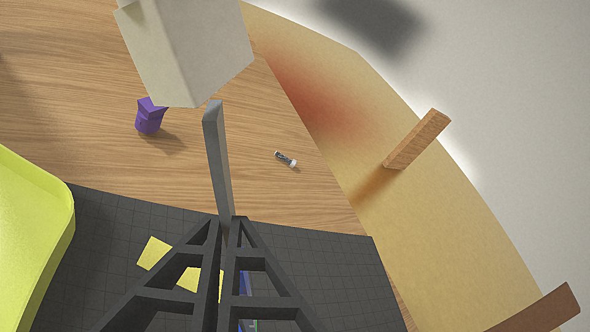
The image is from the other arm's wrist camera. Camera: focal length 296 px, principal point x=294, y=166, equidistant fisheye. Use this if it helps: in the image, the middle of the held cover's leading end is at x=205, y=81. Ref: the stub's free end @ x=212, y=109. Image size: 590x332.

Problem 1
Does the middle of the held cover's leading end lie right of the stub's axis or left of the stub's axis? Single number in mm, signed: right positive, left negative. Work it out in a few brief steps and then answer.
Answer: Leading end at x=205, y=81, stub at x=212, y=109
Gap along the axis ≈ 8.5 mm
Pushed straight on, it lands at x=209, y=118
Its miss has a component of 3.7 px left
Scale that way ≈ 4.69 px/mm
Offset = 3.7 / 4.69 = 0.8 mm
Answer: -0.8
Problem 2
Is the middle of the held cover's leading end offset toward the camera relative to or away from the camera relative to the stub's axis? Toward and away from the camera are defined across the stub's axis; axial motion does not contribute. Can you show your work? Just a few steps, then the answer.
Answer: Leading end at x=205, y=81, stub at x=212, y=109
Gap along the axis ≈ 8.5 mm
Pushed straight on, it lands at x=209, y=118
Its miss has a component of 8.8 px toward the camera
Scale that way ≈ 2.41 px/mm
Offset = 8.8 / 2.41 = 3.7 mm
Answer: toward
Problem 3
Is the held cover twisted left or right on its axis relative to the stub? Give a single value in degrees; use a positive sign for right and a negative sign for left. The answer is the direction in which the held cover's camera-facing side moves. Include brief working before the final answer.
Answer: Across its leading end, its midline runs from x=173, y=108 to x=232, y=60
Matched to the stub, that would run from x=195, y=105 to x=213, y=64
So it's rolled about 30° left
Answer: -30
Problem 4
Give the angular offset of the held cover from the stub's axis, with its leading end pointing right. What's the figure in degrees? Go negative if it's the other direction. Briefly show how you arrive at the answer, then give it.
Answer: Leading end at x=205, y=81
10 mm back along its center line: x=187, y=34
If it were straight, that would be at x=200, y=31
The difference has a component of 13.0 px left
At about 5.6 px/mm, that's 13.0 / 5.6 = 2.3 mm
Its tail end leans asin(2.3 / 10) = 13° that way, so its leading end points right
Answer: 13
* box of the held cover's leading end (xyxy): [152, 59, 256, 109]
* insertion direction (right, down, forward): [-0.05, 0.75, 0.66]
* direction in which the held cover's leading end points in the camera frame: [0.19, 0.73, 0.66]
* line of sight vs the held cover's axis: 70°
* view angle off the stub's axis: 60°
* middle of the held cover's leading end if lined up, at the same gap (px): x=208, y=73
